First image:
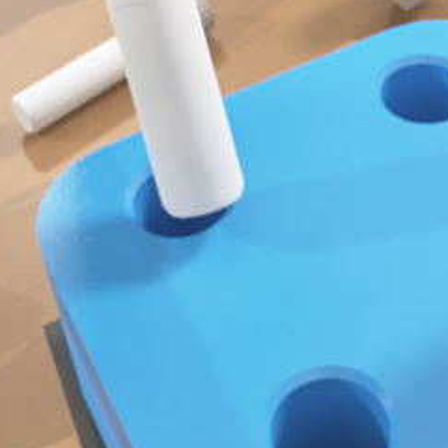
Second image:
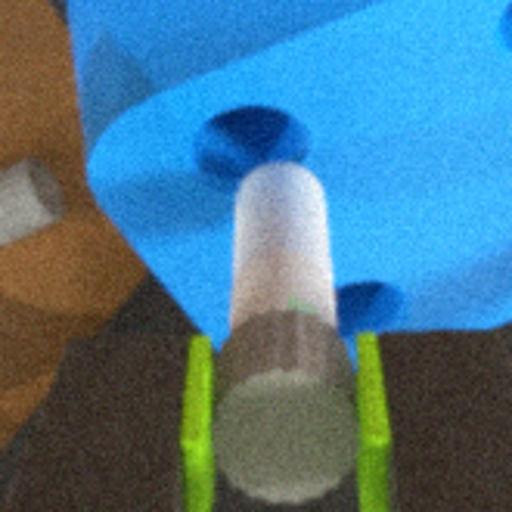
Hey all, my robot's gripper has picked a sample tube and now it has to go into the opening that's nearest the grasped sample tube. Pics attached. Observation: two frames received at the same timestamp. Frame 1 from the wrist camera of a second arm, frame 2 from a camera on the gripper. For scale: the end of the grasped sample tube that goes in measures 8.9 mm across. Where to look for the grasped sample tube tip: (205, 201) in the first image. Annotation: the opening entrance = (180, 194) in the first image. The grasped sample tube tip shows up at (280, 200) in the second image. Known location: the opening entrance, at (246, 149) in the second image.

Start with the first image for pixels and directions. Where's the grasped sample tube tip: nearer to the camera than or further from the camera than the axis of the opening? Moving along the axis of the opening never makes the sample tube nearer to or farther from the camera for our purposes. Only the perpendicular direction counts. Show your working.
The first image: tip at (205, 201), opening at (180, 194)
The second image: tip at (280, 200), opening at (246, 149)
Let g be the gap along the axis, d the offset away from the first image's camera, and s the offset to the right in the first image
s ≈ 2.6 mm
In the first image it looks -1.2 mm out along the axis: 0.69 g + 0.73 d - 0.01 s = -1.2
In the second image it looks 5.7 mm out along the axis: 0.74 g - 0.67 d + 0.03 s = 5.7
Solving: g = 3.3 mm, d = -4.7 mm
=> Nearer
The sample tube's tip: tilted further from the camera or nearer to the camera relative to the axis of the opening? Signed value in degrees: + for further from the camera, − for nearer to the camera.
-30
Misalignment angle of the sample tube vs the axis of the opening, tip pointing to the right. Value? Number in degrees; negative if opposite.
6
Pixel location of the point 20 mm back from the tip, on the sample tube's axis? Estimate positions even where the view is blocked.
(156, 24)
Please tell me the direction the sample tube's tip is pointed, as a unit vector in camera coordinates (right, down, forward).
[0.24, 0.96, 0.14]
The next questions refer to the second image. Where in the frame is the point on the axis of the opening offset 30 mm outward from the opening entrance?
(297, 395)
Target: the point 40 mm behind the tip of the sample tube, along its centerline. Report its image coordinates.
(284, 376)
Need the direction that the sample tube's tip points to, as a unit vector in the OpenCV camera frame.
[0.00, -0.37, 0.93]
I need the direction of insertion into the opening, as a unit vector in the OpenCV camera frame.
[-0.16, -0.76, 0.63]
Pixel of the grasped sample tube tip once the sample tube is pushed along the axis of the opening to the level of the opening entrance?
(275, 176)
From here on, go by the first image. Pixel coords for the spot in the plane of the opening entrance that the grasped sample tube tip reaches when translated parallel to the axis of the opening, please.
(208, 222)
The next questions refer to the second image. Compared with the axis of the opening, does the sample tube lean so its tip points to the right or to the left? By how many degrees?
Right, 4 deg
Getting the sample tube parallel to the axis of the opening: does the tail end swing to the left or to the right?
Right
